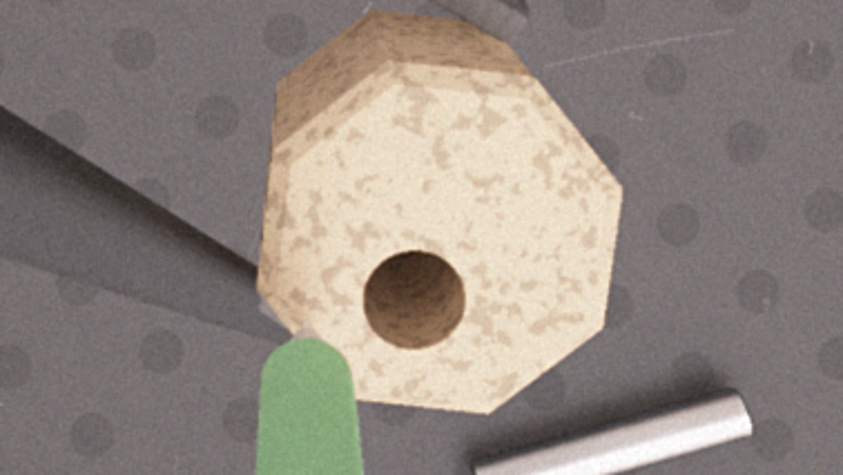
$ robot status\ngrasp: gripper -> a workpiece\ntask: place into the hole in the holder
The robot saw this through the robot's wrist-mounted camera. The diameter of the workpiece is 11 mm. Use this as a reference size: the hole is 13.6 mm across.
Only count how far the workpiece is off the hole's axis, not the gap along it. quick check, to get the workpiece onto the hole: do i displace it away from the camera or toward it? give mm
toward the camera, 1.8 mm

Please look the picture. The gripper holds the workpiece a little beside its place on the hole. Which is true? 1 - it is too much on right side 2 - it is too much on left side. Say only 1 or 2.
2

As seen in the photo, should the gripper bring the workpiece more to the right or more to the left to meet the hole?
It should bring it more to the right.

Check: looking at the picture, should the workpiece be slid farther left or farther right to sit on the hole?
Farther right
